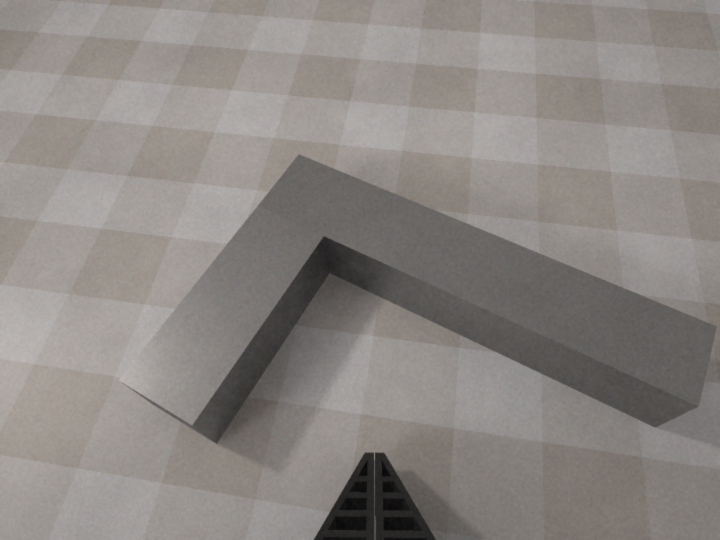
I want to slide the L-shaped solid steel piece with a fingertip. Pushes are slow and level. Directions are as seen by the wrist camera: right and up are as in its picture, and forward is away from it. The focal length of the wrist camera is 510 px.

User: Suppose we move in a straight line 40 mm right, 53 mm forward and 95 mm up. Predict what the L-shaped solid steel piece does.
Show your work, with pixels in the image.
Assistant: The push goes from (374, 459) to (473, 167).
In the image, it goes mostly up.
The center of mass is at (391, 292). Projected to the push's height, it's at (390, 298).
The push's line passes right of the center of mass.
Pushing up, right of the center of mass, turns it counterclockwise.
Answer: It slides, and turns counterclockwise by about 35° (seen from above).

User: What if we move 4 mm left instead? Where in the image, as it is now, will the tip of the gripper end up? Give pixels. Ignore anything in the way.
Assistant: (361, 459)

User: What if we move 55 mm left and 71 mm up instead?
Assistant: (185, 214)
